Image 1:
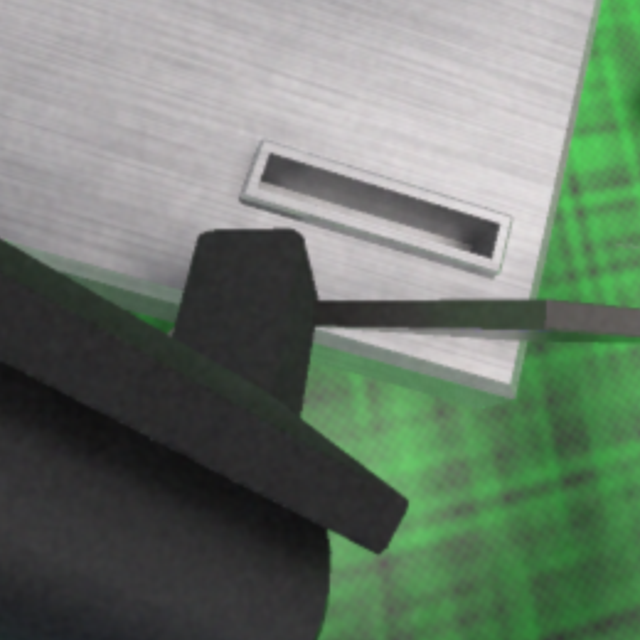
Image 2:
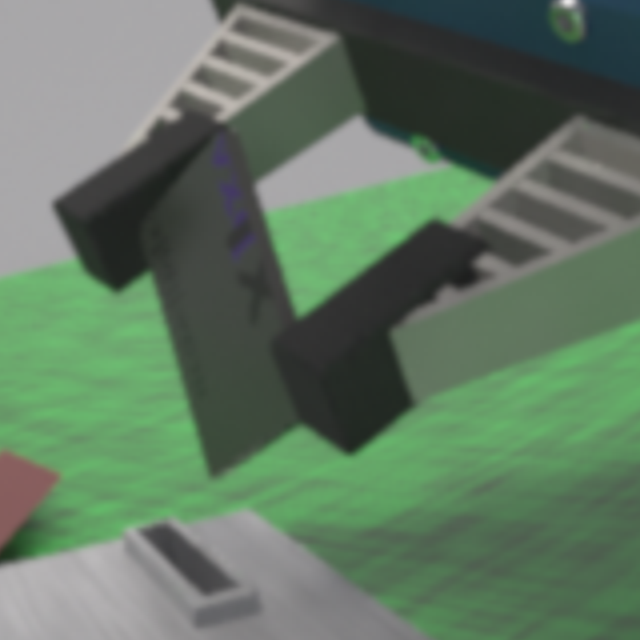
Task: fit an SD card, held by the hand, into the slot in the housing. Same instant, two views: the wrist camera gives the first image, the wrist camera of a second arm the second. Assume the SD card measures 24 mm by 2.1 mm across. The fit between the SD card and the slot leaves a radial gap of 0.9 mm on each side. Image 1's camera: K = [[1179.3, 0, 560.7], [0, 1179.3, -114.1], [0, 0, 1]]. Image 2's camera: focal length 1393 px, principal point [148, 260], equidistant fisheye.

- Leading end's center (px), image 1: [408, 321]
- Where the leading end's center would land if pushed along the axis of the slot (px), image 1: [391, 332]
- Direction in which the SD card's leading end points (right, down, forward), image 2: [0.26, 0.91, -0.34]
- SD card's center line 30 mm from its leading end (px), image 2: [189, 195]
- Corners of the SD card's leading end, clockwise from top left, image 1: [301, 301], [503, 318], [502, 340], [298, 326]
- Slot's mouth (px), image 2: [184, 555]
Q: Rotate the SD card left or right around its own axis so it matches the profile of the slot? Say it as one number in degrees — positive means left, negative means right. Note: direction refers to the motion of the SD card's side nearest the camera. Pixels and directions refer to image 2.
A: 13
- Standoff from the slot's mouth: 8 mm
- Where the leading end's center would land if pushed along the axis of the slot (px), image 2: [275, 519]
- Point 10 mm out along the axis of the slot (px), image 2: [168, 463]
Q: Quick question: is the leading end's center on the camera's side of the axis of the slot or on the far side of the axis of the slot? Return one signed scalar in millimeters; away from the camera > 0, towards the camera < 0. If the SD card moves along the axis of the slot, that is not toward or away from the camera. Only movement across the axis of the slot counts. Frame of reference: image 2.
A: 8
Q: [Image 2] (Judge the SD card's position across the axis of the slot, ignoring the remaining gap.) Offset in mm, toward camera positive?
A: -8 mm
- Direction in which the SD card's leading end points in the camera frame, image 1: [-0.69, 0.24, 0.68]
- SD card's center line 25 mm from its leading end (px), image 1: [596, 323]
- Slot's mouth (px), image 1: [381, 206]
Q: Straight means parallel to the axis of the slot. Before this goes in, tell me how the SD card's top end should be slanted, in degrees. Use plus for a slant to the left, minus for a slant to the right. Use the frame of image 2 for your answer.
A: -7°
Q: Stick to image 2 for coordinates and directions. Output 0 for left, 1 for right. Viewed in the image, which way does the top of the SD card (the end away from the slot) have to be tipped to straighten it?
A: 1
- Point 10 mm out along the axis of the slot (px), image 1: [400, 184]
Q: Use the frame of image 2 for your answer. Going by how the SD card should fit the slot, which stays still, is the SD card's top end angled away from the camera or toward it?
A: The top end is angled 26 degrees away from the camera.
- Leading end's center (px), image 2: [264, 446]
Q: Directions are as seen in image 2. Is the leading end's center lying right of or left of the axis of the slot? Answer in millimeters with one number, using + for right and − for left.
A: 10
